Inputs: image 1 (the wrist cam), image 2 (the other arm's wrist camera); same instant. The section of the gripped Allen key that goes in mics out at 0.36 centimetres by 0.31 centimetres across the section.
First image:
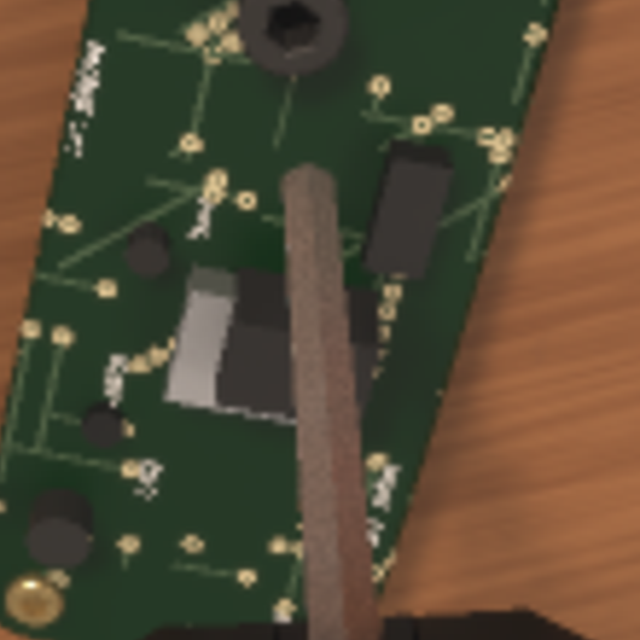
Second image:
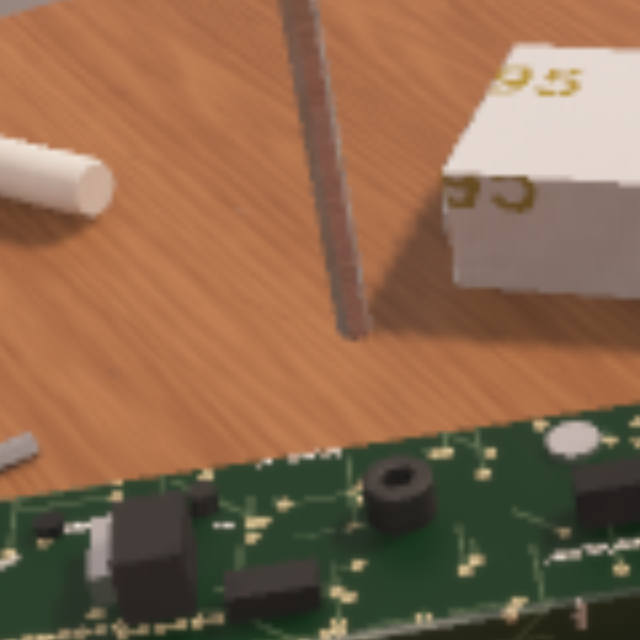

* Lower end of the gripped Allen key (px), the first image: (308, 186)
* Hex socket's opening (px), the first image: (292, 28)
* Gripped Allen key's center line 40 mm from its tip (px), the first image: (339, 587)
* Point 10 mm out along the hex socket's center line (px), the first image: (294, 89)
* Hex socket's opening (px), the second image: (396, 475)
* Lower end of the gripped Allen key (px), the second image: (354, 332)
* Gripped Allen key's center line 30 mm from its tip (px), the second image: (310, 73)
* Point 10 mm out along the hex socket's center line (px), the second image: (384, 402)
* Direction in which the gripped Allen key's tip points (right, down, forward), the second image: [0.04, 0.80, 0.60]
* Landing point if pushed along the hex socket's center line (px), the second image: (381, 484)
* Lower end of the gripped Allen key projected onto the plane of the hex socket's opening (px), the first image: (302, 53)
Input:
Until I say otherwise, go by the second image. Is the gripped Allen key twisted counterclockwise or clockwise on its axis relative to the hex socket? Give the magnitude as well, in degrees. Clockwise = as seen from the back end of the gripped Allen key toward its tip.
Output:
Hard to tell from this view: somewhere between 9° clockwise and 20° counterclockwise. A closer look or another angle would help.
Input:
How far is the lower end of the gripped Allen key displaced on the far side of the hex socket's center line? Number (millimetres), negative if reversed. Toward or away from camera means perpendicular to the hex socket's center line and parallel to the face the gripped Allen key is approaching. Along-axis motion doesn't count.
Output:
-1.1
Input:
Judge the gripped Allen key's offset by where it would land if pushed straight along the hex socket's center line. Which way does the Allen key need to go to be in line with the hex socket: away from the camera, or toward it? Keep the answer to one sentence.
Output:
It needs to go away from the camera.
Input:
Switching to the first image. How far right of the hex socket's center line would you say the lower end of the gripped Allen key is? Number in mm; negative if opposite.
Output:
0.7
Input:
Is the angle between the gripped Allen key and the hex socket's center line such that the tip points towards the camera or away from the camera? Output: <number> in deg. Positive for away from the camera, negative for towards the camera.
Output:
0
